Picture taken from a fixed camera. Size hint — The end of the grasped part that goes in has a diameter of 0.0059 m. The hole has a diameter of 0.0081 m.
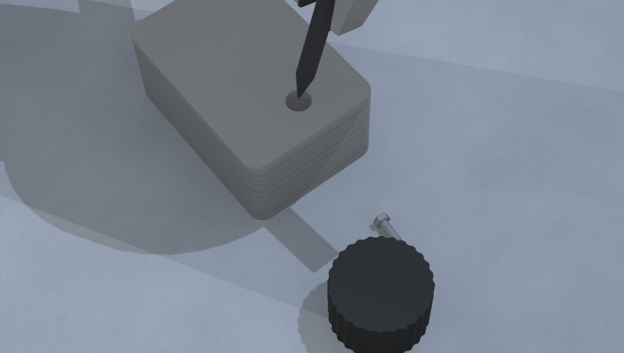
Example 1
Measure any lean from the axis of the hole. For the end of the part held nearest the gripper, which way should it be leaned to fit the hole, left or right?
left
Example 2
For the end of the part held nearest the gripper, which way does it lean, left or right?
right
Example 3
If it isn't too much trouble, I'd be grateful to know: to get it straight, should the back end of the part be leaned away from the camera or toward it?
Toward
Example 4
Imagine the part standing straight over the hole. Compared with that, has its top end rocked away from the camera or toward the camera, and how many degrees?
Away from the camera, 13 degrees.
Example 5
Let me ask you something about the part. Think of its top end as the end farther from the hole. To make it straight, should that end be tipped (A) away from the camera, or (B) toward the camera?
B
